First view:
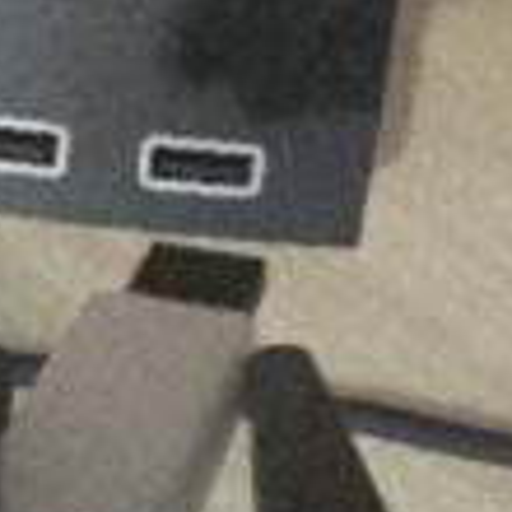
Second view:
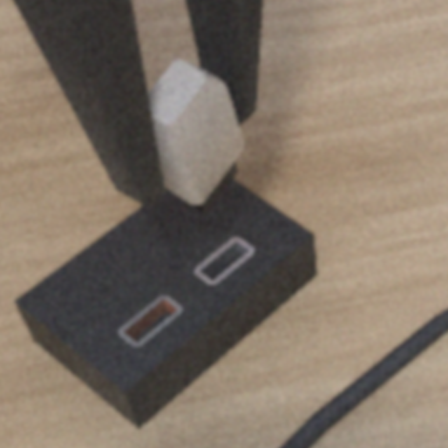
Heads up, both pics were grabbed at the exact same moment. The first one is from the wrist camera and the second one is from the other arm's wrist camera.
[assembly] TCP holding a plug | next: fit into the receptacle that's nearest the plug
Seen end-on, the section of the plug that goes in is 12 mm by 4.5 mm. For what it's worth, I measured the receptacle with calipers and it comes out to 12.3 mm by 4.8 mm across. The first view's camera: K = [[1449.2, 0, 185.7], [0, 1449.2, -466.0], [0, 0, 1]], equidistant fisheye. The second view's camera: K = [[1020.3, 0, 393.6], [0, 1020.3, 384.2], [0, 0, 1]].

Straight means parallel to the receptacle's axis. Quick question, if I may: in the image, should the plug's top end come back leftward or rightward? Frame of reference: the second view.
It should come back 5.6° rightward.

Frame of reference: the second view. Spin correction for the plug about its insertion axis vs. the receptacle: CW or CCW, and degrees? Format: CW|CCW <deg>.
CW 6.4

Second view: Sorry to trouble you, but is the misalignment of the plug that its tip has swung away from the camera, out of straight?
Yes

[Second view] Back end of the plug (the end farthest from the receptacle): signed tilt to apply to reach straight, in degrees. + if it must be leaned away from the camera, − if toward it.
19.6°
